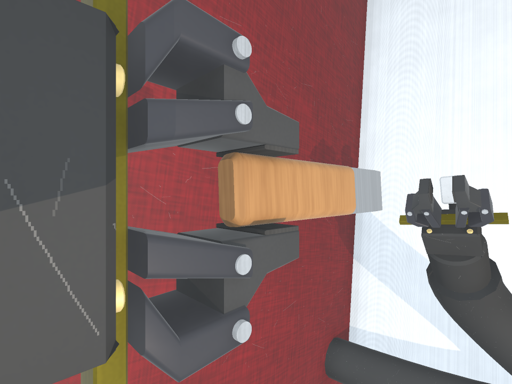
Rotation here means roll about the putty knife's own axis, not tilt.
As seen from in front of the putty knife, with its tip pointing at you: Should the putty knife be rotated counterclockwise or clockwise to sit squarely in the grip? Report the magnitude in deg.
3° counterclockwise
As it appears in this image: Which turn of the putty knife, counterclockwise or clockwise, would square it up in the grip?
clockwise
